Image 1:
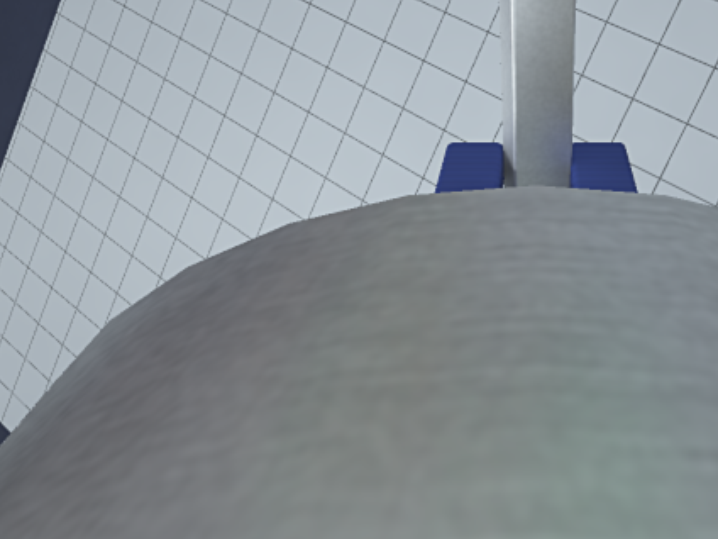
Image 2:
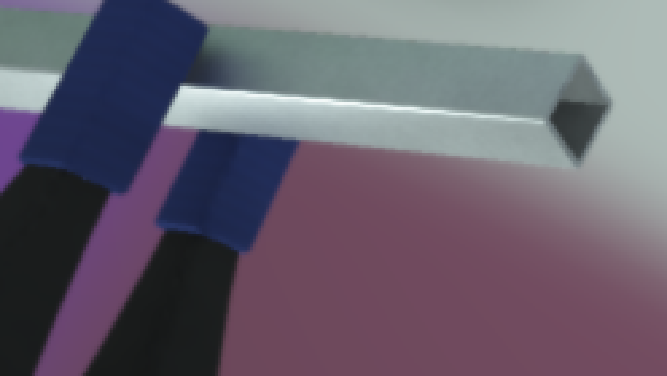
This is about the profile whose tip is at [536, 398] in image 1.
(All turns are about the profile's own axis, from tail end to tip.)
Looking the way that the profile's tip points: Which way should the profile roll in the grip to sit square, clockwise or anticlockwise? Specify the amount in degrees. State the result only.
clockwise, 14 deg
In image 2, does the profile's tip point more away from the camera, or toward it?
toward
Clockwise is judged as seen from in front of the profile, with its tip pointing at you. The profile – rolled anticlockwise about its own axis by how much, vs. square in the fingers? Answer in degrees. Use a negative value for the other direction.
-14
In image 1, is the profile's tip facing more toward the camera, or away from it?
away
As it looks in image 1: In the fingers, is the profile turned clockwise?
no
